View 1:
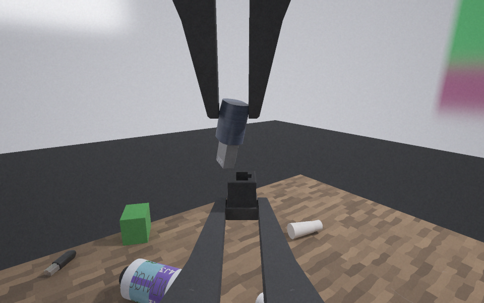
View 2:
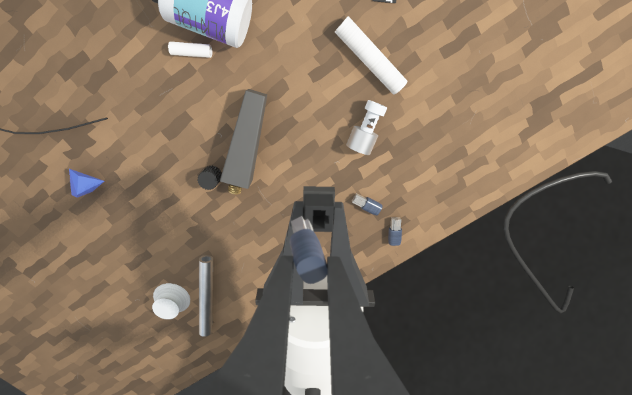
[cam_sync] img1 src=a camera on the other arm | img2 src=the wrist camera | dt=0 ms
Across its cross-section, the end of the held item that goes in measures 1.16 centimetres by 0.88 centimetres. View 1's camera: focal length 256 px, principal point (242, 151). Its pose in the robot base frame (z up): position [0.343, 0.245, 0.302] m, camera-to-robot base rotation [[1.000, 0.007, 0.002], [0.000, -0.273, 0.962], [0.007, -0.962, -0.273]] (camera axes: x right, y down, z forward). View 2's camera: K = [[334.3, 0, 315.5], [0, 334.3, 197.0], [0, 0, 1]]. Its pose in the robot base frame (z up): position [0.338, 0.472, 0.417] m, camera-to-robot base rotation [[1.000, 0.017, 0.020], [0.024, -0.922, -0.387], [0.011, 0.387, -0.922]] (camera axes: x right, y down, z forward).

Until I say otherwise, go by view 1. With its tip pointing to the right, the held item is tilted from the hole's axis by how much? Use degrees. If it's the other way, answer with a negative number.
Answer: -10
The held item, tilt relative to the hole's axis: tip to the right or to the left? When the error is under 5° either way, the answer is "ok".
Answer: Left
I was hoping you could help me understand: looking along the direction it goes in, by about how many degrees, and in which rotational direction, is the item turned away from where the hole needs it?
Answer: 25° counterclockwise
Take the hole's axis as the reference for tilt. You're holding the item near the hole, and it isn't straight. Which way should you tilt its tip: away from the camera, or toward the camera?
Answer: toward
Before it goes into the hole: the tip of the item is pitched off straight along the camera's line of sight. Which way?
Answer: Away from the lens
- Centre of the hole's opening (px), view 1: (242, 176)
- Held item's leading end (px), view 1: (224, 164)
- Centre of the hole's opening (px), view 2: (319, 219)
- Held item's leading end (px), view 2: (300, 226)
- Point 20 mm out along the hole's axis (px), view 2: (319, 239)
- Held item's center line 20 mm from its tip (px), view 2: (306, 248)
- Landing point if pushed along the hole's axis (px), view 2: (301, 219)
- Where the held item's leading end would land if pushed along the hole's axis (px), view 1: (224, 176)
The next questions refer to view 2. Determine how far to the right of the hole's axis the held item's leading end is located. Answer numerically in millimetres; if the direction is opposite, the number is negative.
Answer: -10.1
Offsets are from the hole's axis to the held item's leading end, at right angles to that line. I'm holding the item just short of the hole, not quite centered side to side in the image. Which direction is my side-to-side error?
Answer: Leftward.
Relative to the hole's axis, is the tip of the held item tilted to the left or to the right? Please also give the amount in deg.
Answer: 11° left
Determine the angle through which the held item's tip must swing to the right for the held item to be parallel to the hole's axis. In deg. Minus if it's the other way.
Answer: 11
